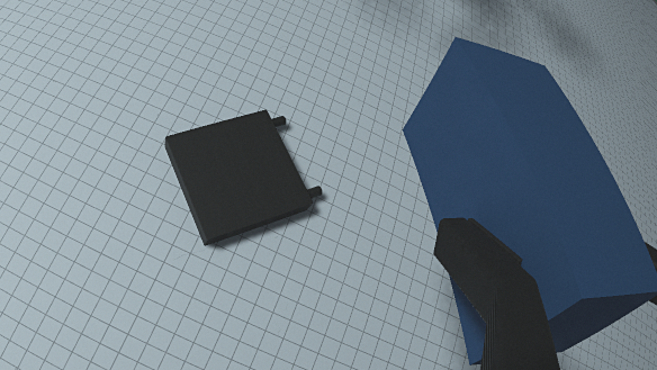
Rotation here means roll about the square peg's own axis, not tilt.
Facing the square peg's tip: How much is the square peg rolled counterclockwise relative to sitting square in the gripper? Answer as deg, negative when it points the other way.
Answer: 8
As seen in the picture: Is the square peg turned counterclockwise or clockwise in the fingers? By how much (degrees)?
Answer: 8 degrees clockwise
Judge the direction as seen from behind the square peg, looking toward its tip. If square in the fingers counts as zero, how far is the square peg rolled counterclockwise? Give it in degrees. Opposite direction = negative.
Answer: -8
